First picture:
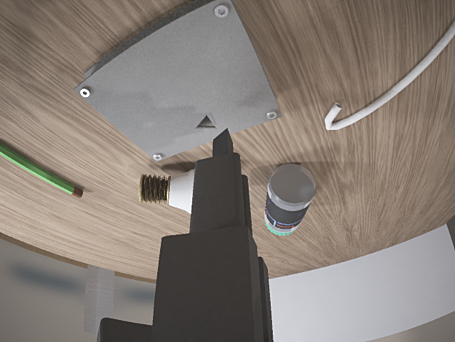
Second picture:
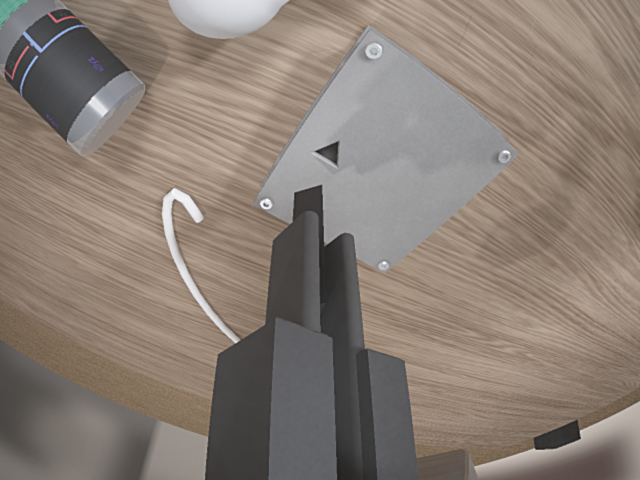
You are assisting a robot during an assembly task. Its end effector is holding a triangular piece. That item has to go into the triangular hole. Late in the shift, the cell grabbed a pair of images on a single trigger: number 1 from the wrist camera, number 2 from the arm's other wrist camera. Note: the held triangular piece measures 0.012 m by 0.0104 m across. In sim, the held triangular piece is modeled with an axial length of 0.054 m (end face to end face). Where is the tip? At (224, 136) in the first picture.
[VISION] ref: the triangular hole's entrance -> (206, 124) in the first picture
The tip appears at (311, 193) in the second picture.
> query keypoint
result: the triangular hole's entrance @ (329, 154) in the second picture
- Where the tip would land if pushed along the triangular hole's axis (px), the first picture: (223, 117)
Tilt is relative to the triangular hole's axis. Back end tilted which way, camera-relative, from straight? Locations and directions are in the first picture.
Toward the camera.
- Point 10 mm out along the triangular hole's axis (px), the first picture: (206, 135)
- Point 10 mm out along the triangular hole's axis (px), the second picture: (327, 166)
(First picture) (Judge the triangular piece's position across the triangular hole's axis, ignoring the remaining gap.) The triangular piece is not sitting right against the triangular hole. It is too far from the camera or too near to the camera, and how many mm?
Too near to the camera, by 5 mm.
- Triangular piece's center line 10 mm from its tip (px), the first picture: (224, 148)
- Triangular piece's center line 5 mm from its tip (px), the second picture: (311, 202)
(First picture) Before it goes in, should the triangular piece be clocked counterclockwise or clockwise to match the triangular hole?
counterclockwise
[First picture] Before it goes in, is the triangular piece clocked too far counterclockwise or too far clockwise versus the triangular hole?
clockwise
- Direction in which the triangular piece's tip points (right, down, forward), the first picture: [-0.01, -0.75, 0.66]
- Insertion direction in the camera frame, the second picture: [0.10, -0.69, 0.72]
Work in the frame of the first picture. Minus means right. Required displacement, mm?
10 mm
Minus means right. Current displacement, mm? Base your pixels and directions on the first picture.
-10 mm
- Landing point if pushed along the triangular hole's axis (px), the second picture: (315, 173)
